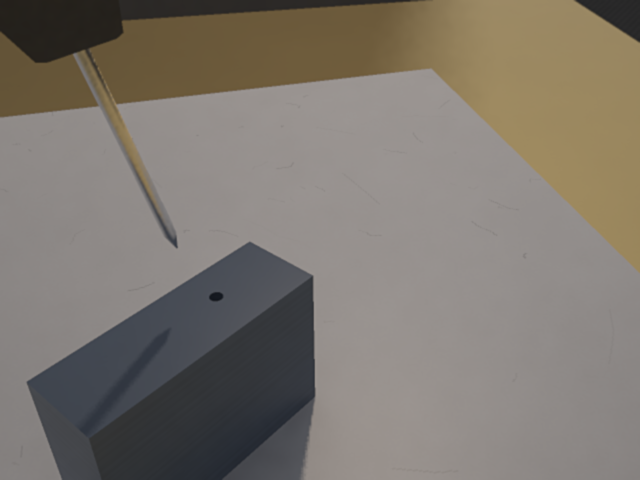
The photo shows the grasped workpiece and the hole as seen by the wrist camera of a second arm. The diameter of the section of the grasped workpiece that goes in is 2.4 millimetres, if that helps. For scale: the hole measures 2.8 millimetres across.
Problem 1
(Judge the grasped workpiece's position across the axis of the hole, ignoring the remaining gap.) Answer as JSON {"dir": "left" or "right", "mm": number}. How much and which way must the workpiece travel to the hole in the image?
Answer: {"dir": "right", "mm": 5.7}
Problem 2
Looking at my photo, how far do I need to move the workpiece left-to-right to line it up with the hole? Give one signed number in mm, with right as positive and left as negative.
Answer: +5.7 mm
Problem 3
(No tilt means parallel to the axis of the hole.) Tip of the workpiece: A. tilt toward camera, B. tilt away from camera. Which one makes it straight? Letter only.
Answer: A
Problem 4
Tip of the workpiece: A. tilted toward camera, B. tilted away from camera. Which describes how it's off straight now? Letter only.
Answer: B
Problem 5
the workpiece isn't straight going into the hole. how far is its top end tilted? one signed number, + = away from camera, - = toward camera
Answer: -4°
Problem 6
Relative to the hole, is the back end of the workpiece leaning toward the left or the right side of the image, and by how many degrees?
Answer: Toward the left side, 13 degrees
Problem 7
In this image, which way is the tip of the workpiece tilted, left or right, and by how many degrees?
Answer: Right, 13 degrees
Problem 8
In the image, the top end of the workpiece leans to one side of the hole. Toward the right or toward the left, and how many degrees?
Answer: Toward the left, 13°
